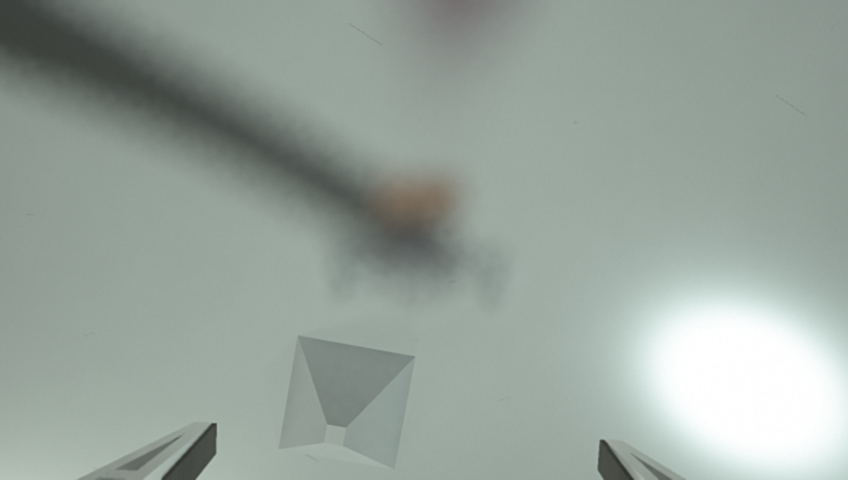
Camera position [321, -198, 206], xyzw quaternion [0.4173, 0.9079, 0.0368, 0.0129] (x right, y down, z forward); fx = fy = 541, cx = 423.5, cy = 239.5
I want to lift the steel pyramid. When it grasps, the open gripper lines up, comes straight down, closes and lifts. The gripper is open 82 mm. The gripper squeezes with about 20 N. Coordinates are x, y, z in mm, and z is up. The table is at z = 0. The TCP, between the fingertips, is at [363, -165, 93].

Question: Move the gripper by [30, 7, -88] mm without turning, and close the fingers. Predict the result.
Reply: It slips out of the fingers as they lift.

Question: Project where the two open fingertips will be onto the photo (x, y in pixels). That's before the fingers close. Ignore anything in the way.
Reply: [268, 404] and [483, 413]
